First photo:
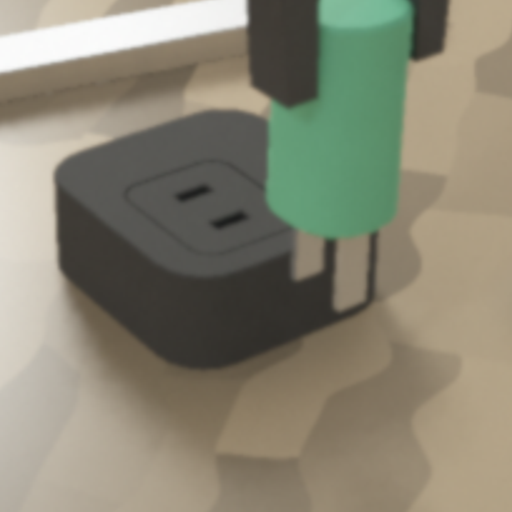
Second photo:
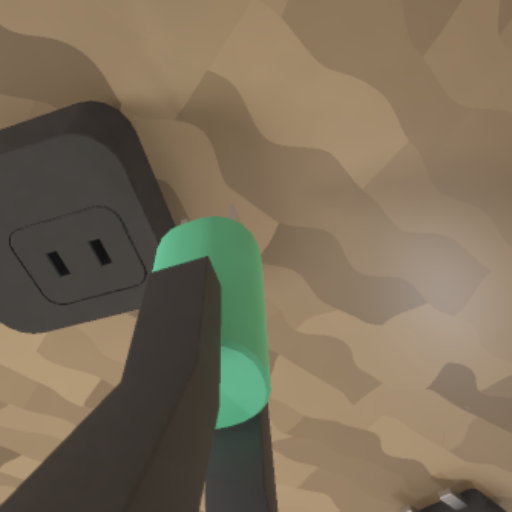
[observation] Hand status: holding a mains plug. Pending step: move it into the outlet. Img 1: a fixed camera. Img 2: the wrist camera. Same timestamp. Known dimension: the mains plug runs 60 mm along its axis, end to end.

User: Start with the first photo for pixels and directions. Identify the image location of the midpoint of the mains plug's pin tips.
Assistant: x=327, y=290
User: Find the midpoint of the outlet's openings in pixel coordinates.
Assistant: x=211, y=206
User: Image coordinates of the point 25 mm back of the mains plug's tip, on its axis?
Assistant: x=334, y=174
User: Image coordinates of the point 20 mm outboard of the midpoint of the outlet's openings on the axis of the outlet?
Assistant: x=211, y=118
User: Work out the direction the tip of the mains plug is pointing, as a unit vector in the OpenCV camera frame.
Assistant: [-0.05, 0.88, 0.47]
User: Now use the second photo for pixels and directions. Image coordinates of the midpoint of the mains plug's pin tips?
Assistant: x=211, y=222
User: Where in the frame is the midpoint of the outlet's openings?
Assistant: x=79, y=259
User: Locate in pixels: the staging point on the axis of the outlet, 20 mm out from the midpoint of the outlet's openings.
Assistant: x=62, y=305
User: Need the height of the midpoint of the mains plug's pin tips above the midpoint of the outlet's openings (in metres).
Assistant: 0.0002
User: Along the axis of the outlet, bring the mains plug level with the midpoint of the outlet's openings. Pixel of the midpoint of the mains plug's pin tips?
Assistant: x=211, y=222
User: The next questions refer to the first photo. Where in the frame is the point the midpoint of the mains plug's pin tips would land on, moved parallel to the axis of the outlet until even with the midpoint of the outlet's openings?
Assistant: x=327, y=291
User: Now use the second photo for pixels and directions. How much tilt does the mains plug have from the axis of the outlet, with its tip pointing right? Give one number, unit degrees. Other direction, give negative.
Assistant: 1
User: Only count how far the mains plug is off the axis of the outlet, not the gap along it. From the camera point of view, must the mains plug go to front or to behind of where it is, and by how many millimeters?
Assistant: To behind, 21.1 mm
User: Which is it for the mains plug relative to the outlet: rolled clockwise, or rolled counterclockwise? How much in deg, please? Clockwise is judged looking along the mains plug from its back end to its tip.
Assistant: 2° counterclockwise
